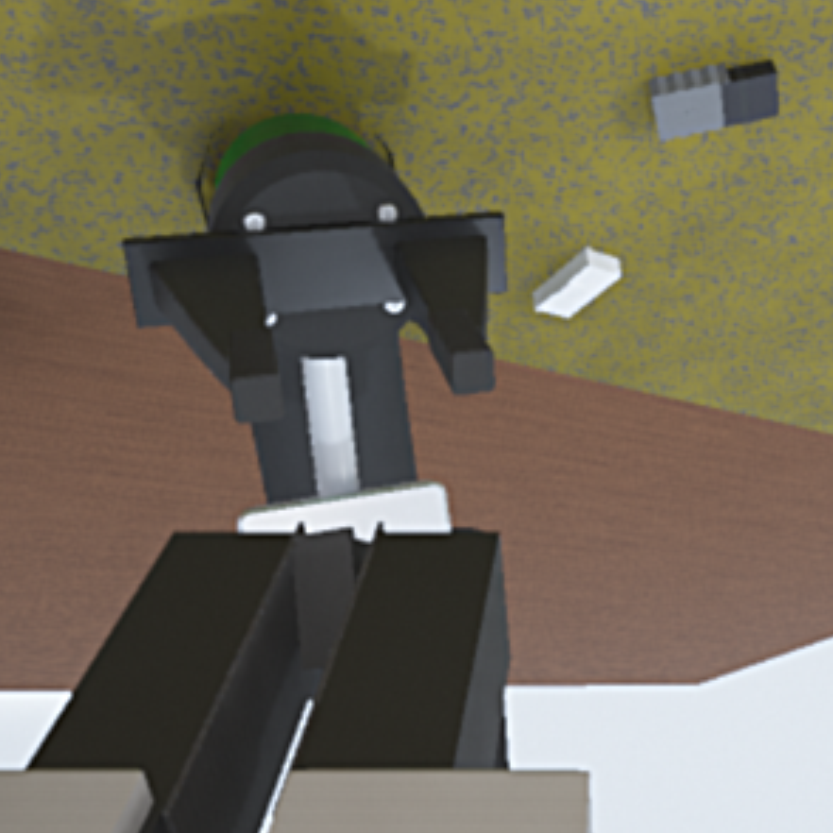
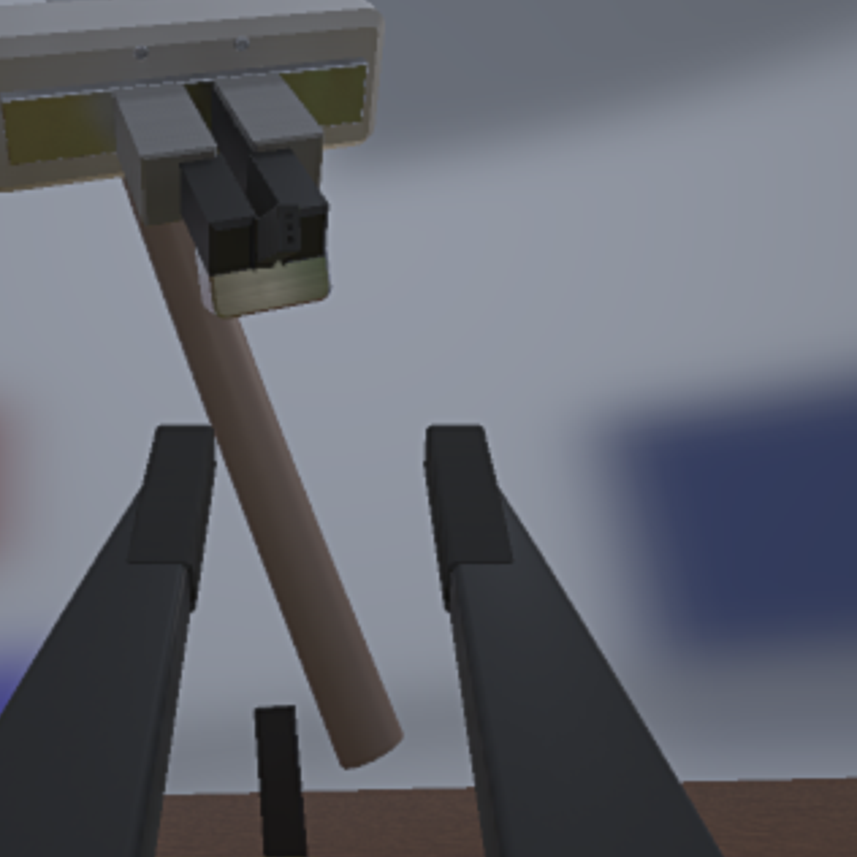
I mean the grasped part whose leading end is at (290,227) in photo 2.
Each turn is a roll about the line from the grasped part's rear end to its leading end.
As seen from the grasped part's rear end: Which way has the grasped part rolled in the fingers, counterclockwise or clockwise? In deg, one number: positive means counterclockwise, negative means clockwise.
+9
